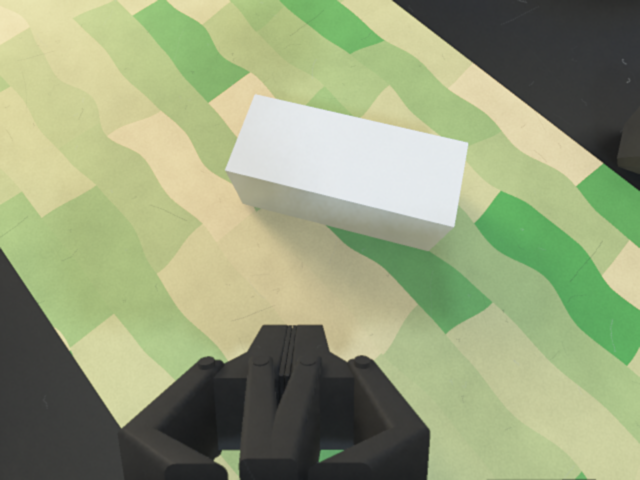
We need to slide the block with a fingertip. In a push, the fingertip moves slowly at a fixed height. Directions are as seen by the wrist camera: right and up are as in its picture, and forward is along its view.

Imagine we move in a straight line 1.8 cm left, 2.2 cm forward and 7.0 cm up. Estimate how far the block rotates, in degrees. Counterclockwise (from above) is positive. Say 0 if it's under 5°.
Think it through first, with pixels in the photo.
The push goes from [293, 353] to [255, 172].
In the photo, it goes mostly up.
The center of mass is at [345, 176].
The push's line passes left of the center of mass.
Pushing up, left of the center of mass, turns it clockwise.
Answer: -24

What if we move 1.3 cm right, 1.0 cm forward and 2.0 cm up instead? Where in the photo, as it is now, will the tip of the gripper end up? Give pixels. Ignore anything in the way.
[328, 293]
